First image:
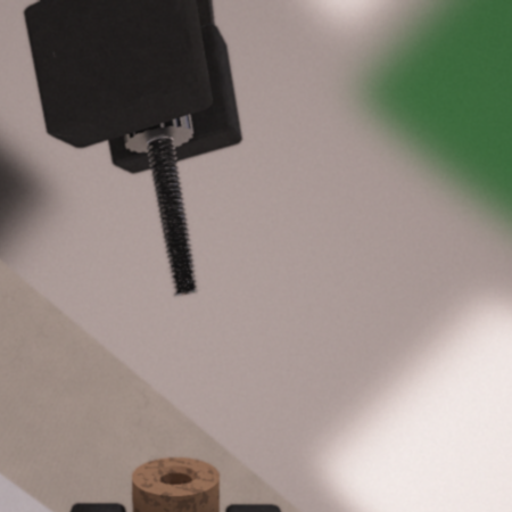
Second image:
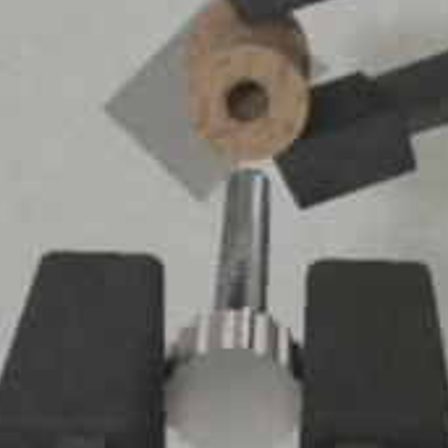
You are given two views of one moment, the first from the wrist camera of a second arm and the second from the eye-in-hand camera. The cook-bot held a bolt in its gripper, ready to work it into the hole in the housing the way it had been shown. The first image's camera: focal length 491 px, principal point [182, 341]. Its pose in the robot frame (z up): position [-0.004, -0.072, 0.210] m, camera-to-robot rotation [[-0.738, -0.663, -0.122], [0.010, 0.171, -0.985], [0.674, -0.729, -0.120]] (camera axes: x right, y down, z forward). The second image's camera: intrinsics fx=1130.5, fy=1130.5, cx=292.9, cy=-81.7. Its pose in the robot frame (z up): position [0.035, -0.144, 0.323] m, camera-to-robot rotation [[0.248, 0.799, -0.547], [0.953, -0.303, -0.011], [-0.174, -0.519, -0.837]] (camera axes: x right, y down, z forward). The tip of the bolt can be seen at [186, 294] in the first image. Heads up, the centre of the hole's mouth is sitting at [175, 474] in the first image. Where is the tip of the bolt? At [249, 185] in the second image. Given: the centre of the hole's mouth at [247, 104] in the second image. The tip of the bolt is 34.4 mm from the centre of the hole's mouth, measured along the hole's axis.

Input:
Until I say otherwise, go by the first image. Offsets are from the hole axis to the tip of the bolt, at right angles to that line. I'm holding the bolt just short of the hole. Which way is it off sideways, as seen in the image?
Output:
Right.
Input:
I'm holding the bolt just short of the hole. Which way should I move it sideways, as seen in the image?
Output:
Left.
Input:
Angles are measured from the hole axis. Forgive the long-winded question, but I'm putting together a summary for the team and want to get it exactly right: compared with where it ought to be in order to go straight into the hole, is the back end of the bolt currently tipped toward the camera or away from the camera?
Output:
Away
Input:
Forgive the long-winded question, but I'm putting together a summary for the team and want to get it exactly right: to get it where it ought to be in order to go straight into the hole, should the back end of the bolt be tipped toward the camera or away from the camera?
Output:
Toward
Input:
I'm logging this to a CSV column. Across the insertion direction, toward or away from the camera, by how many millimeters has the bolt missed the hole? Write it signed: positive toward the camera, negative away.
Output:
0.9
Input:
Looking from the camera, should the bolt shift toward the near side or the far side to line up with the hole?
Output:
Far side
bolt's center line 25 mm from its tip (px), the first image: [161, 152]
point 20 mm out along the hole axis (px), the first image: [175, 372]
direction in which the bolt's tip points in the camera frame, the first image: [0.18, 0.98, 0.07]
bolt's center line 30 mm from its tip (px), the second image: [234, 389]
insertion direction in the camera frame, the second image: [-0.04, -0.16, 0.99]
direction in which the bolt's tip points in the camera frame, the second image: [0.00, -0.35, 0.94]
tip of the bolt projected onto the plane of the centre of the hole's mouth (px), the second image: [248, 88]
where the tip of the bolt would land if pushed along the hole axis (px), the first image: [187, 476]
